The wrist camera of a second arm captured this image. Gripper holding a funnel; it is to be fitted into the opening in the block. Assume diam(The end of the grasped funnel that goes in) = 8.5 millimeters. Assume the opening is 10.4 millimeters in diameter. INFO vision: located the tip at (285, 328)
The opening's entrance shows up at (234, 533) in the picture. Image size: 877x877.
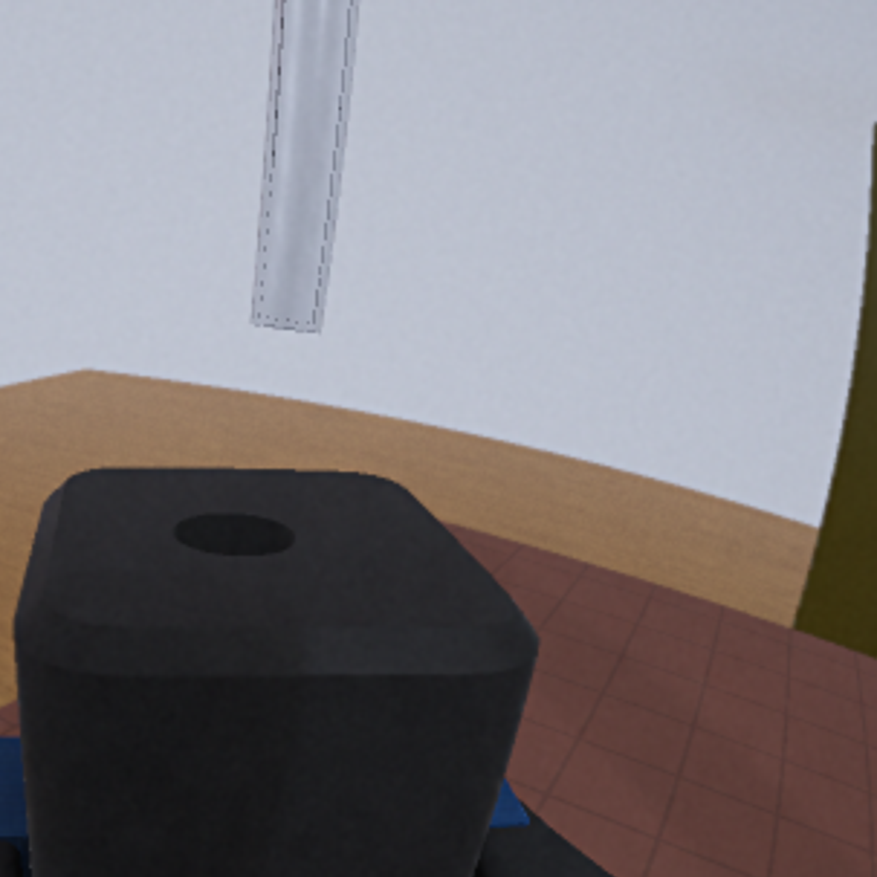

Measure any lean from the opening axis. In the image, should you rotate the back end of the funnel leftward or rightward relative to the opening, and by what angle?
Leftward, 4°
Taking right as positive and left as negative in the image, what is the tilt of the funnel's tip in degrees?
-4°
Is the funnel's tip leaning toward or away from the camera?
It's leaning toward the camera.
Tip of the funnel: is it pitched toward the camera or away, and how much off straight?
Toward, 5°
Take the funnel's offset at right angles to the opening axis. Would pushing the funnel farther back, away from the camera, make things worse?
Yes
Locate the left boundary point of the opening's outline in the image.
(172, 529)
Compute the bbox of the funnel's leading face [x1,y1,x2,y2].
[250, 323, 320, 333]
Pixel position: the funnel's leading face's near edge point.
(286, 329)
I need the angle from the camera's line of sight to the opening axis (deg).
70
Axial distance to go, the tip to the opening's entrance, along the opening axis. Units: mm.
15.9 mm
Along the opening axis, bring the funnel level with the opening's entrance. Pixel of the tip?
(276, 487)
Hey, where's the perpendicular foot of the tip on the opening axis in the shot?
(243, 344)
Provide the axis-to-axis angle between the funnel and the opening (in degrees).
6
